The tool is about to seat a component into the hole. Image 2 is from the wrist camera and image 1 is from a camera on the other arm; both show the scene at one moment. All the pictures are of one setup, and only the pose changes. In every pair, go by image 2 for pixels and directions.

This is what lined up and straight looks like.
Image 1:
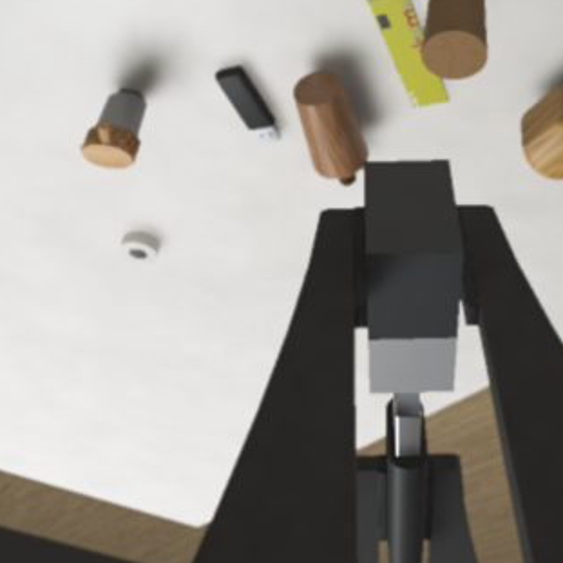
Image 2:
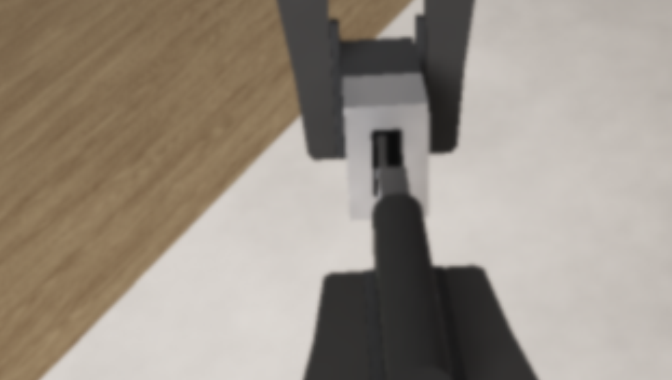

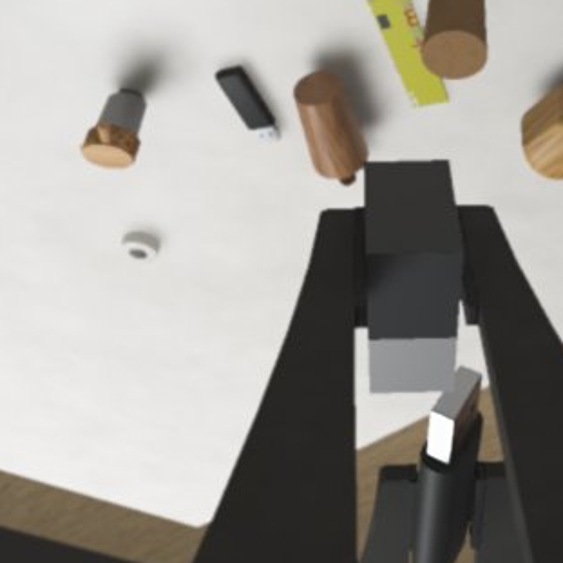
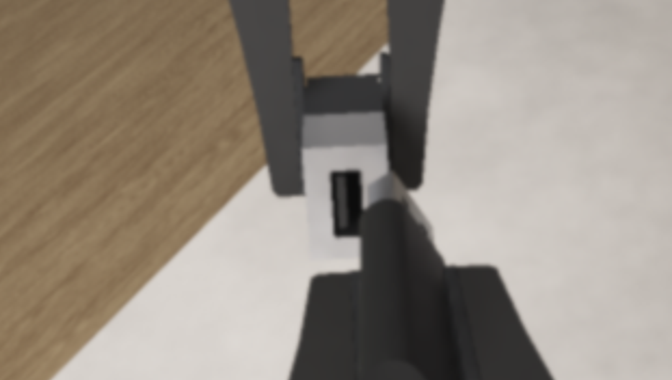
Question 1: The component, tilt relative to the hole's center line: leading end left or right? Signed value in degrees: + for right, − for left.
1.7
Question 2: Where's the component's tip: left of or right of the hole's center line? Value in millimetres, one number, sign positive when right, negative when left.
8.6
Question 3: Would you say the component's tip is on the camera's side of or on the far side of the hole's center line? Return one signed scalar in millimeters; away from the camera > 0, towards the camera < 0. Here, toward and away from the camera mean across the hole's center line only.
-3.7
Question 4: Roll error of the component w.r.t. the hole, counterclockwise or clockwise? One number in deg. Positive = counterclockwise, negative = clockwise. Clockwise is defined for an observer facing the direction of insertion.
31.3
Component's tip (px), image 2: (401, 205)
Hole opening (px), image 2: (347, 204)

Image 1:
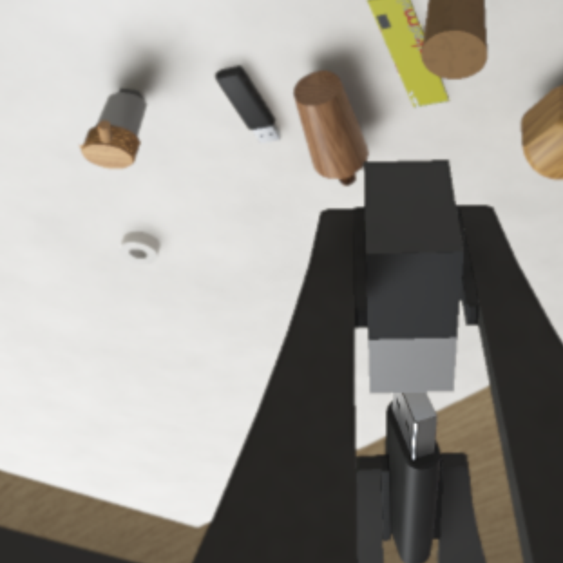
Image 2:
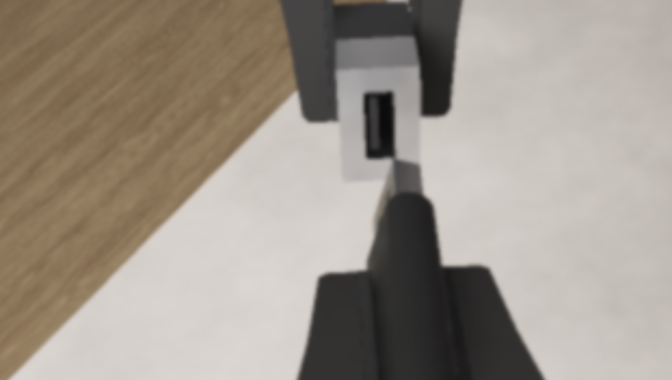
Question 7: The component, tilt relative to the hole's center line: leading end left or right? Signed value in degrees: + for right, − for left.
0.9
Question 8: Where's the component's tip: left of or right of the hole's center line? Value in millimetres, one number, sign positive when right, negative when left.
1.5
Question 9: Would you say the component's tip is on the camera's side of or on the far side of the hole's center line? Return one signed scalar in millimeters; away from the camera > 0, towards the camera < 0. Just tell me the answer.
2.9
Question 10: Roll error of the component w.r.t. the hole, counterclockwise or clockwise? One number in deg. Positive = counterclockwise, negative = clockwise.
-16.9
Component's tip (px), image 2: (396, 192)
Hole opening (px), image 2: (379, 126)
